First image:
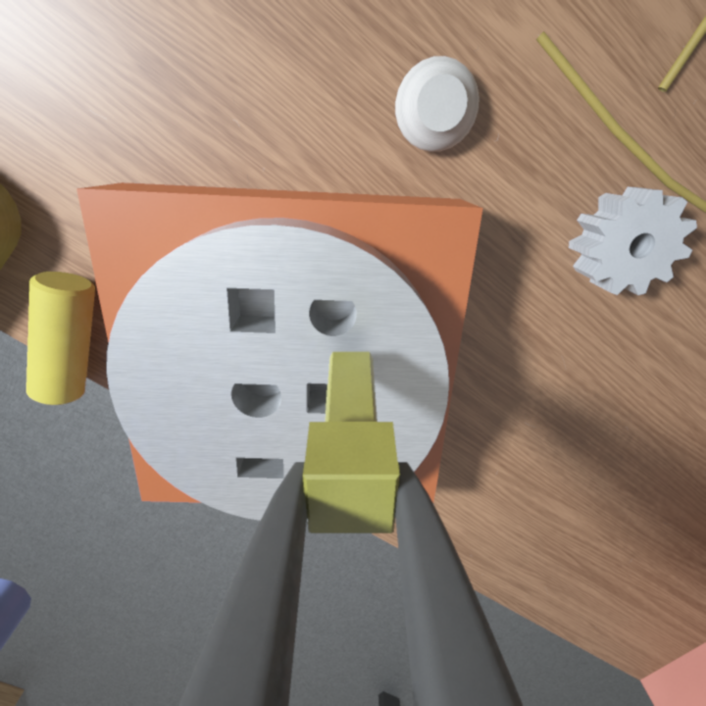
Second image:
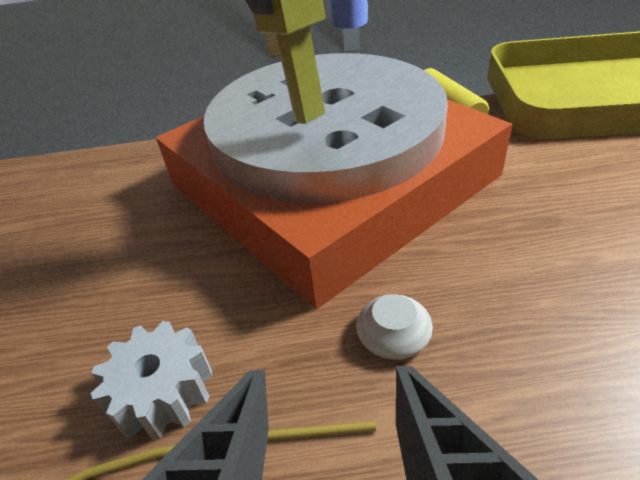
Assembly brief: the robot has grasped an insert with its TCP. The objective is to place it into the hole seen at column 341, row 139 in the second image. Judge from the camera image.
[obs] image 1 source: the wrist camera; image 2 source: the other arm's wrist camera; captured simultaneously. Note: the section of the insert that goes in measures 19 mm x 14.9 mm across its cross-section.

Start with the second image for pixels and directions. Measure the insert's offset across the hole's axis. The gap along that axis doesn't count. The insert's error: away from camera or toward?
Away from the camera.

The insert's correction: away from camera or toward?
Toward the camera.

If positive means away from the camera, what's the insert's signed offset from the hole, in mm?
+8 mm

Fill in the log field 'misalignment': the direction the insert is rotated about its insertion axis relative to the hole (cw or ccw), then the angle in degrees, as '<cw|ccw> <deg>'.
ccw 2.7

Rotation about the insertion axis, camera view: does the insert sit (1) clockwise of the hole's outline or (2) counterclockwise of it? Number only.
2

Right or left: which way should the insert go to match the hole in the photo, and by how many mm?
Right, 17 mm

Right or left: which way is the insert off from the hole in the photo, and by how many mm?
Left, 17 mm

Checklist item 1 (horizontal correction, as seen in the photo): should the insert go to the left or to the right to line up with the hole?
Right

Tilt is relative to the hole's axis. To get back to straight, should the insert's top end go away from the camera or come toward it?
Toward

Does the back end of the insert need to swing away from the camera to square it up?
No

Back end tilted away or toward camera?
away

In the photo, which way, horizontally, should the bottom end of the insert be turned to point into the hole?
Left

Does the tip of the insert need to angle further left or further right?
Further left
